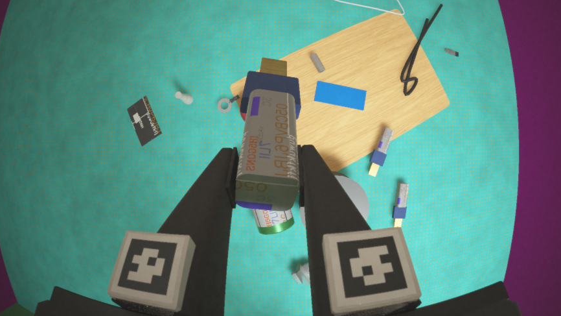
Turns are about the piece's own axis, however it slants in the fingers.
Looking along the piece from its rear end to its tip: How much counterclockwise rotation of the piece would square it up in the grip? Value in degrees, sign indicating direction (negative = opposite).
13
